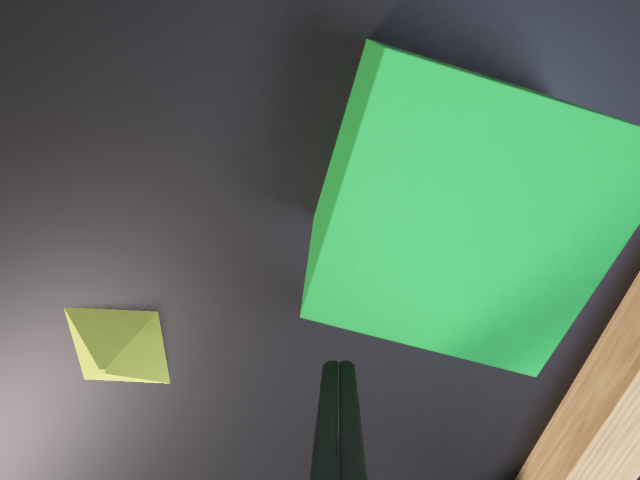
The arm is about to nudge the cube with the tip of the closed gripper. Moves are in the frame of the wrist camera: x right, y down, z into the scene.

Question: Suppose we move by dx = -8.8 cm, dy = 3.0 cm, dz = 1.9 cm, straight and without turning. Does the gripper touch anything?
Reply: No

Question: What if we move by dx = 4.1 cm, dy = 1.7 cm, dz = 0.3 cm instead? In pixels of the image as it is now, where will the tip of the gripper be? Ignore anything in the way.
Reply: (457, 411)
